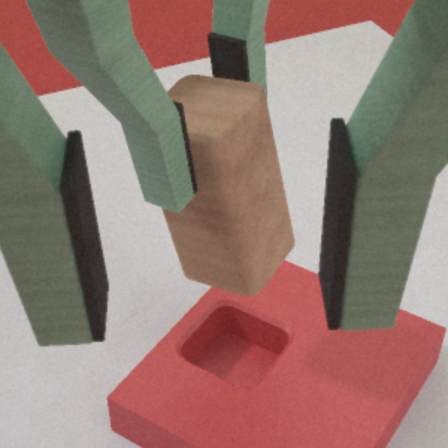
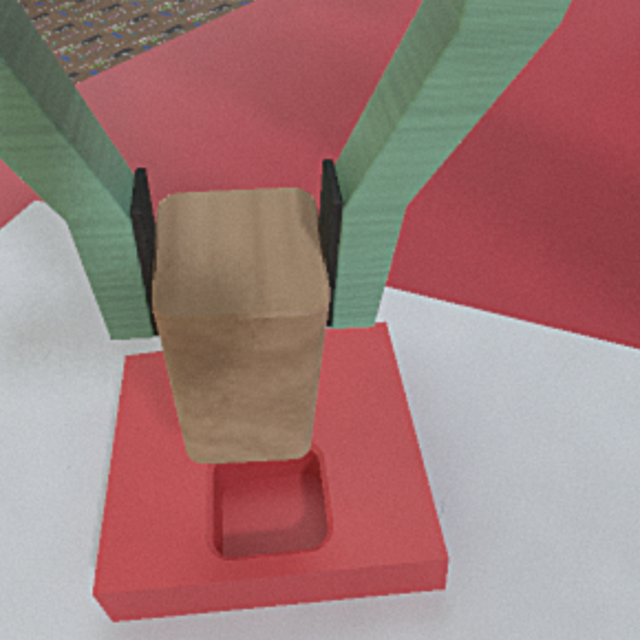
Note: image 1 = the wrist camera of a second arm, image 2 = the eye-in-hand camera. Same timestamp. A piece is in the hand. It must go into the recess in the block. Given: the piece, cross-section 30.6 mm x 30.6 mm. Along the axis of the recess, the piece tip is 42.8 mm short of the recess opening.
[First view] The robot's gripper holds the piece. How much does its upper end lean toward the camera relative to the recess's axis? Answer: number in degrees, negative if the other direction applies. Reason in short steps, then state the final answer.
If it were straight, the piece would be seen about 48° from end-on
It's seen about 48° from end-on
Its upper end leans 48 - 48 = 0°
Final answer: 0
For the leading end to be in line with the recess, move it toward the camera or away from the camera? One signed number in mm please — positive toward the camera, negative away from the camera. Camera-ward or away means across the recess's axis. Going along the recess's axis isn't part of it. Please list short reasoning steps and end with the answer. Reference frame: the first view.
The first view: leading end at (239, 258), recess at (235, 341)
The second view: leading end at (246, 405), recess at (267, 496)
Let g be the gap along the axis, d the offset away from the first view's camera, and s the offset to the right in the first view
s ≈ 0.7 mm
In the first view it looks 28.1 mm out along the axis: 0.67 g + 0.74 d = 28.1
In the second view it looks 0.7 mm across the axis (right is positive): -0.93 d - 0.35 s = 0.7
Solving: g = 43.1 mm, d = -1.0 mm
Final answer: -1.0
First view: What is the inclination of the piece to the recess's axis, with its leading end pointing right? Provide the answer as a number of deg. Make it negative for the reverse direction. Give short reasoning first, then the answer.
Leading end at (239, 258)
50 mm back along its center line: (207, 137)
If it were straight, that would be at (243, 133)
The difference has a component of 36.1 px left
At about 3.35 px/mm, that's 36.1 / 3.35 = 10.8 mm
Its upper end leans asin(10.8 / 50) = 12° that way, so its leading end points right
Final answer: +12
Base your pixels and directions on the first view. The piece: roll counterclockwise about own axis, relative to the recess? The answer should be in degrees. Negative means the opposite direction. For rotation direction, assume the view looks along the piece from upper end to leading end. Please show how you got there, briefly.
Across its leading end, its midline runs from (204, 248) to (276, 269)
Matched to the recess, that would run from (204, 248) to (276, 269)
So it's rolled about 0°
Final answer: 0
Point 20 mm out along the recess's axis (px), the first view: (236, 303)
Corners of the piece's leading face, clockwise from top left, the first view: (226, 222), (298, 240), (254, 299), (181, 276)
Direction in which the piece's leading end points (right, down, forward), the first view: [0.21, 0.70, 0.68]
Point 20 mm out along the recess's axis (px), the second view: (257, 458)
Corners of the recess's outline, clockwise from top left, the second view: (212, 454), (316, 442), (330, 544), (211, 556)
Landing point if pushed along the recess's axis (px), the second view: (268, 492)
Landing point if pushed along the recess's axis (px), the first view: (237, 343)
